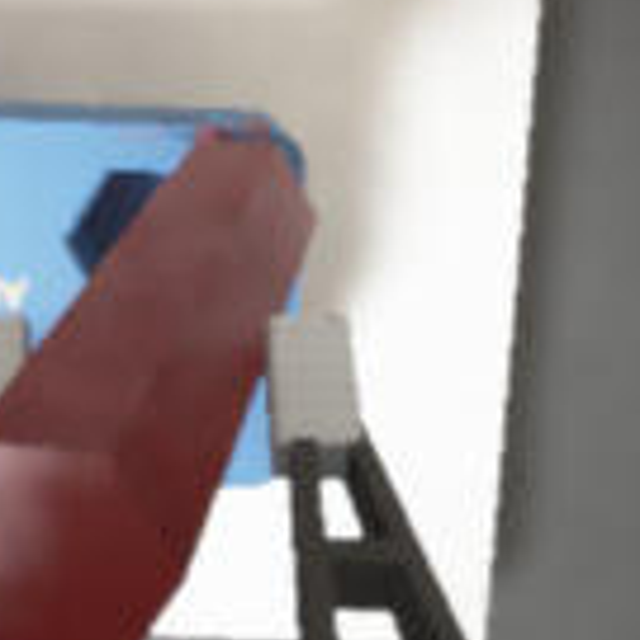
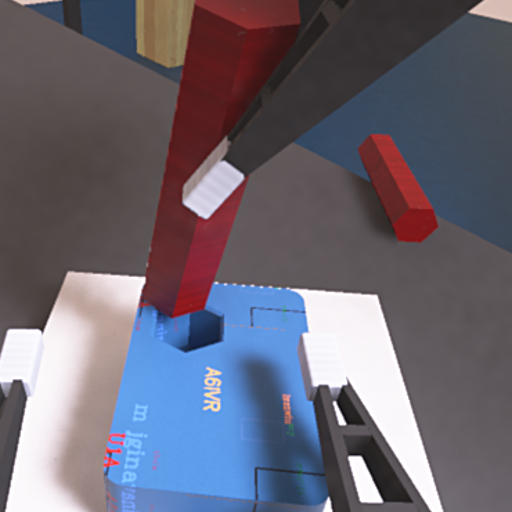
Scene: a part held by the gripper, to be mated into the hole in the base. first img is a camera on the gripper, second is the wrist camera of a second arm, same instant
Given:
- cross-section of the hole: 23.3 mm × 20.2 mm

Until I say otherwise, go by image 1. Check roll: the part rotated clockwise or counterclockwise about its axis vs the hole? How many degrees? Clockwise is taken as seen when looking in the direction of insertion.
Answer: Counterclockwise, 2 degrees
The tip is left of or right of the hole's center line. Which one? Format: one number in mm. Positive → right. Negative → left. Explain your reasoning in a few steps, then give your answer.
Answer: Tip at [235, 212], hole at [149, 241]
Gap along the axis ≈ 3.8 mm
Pushed straight in, it lands at [233, 207]
Its miss has a component of 83.7 px right
Scale that way ≈ 7.06 px/mm
Offset = 83.7 / 7.06 = 11.9 mm
Answer: +11.9
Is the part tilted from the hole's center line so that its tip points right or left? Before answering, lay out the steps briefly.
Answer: Tip at [235, 212]
50 mm back along its center line: [157, 353]
If it were straight, that would be at [265, 294]
The difference has a component of 106.6 px left
At about 9.65 px/mm, that's 106.6 / 9.65 = 11.0 mm
Its back end leans asin(11.0 / 50) = 13° that way, so its tip points right
Answer: Right
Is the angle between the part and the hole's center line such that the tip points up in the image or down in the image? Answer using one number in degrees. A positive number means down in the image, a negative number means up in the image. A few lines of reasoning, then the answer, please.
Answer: Tip at [235, 212]
50 mm back along its center line: [157, 353]
If it were straight, that would be at [265, 294]
The difference has a component of 64.2 px down in the image
At about 9.29 px/mm, that's 64.2 / 9.29 = 6.9 mm
Its back end leans asin(6.9 / 50) = 8° that way, so its tip points up in the image
Answer: -8
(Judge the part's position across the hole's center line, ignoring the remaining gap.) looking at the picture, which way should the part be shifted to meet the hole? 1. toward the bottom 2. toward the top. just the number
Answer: 1
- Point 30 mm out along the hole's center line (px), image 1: [149, 288]
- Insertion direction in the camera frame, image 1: [0.03, -0.18, 0.98]
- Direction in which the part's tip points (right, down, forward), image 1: [0.25, -0.31, 0.92]
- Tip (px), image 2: [174, 289]
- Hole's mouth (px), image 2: [188, 324]
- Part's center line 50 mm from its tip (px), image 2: [205, 168]
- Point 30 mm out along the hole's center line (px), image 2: [193, 243]
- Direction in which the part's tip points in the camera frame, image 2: [-0.13, 0.60, 0.79]
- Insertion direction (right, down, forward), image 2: [-0.01, 0.78, 0.63]
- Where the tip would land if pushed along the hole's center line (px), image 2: [174, 298]
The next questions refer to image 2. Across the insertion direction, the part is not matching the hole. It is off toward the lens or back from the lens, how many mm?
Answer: Back from the lens, 11.9 mm.
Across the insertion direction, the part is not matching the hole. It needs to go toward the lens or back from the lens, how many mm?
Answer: Toward the lens, 11.9 mm.
